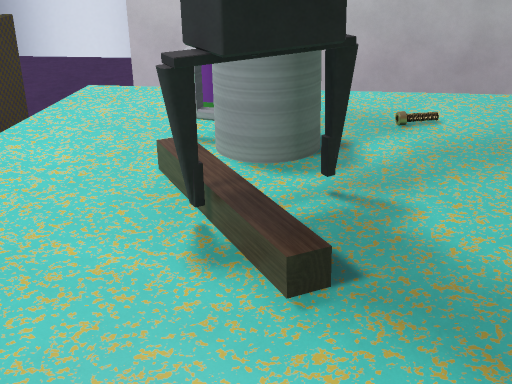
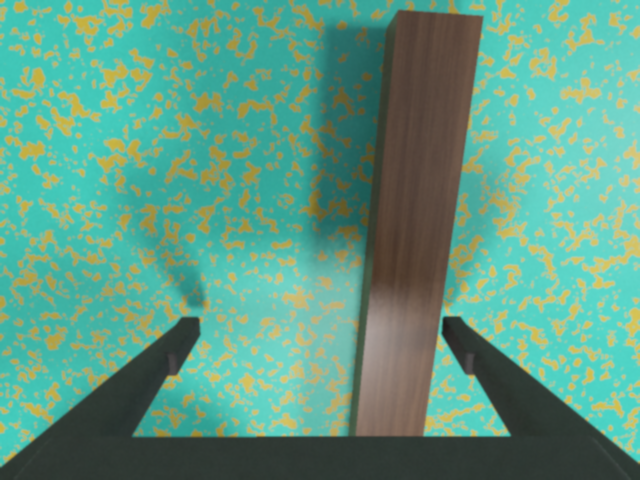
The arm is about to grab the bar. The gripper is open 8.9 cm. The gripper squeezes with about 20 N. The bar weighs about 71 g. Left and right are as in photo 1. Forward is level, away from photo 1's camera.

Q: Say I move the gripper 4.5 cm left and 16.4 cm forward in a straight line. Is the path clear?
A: No
